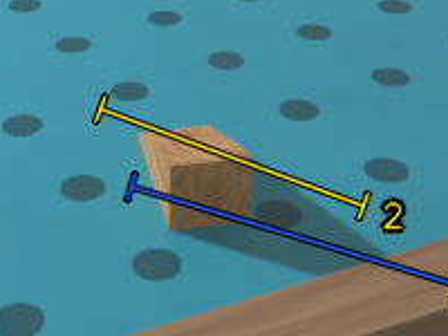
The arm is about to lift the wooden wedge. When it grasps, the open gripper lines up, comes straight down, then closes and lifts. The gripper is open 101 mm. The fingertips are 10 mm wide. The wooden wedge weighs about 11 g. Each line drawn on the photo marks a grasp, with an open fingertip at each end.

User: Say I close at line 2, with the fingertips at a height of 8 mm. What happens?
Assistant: It slips out of the fingers as they lift.
